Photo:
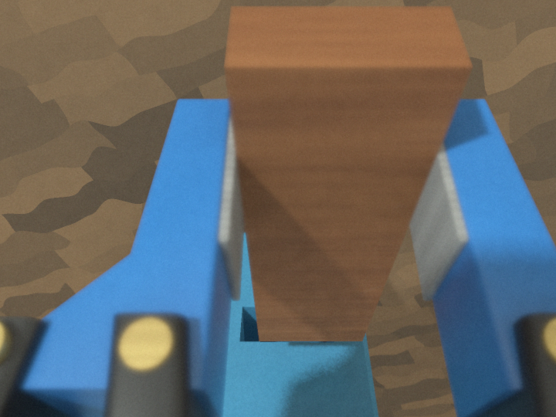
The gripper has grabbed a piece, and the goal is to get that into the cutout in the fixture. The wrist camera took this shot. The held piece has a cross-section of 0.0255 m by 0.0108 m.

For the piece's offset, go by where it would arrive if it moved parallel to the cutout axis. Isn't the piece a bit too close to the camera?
Yes
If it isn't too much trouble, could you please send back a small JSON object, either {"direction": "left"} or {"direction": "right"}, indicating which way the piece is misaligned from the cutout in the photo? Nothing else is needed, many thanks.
{"direction": "right"}
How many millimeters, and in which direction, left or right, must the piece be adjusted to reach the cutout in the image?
6.2 mm, left
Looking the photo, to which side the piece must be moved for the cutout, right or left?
Left
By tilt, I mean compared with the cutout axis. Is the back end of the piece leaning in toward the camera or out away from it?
toward
